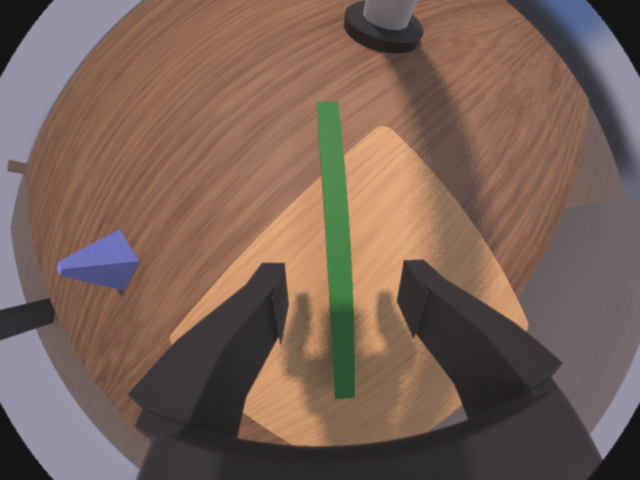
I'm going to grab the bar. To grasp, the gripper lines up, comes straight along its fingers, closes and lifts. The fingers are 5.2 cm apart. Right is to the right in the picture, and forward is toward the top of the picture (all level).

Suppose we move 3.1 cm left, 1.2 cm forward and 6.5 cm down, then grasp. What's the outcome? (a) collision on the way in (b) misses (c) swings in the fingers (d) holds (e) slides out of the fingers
a
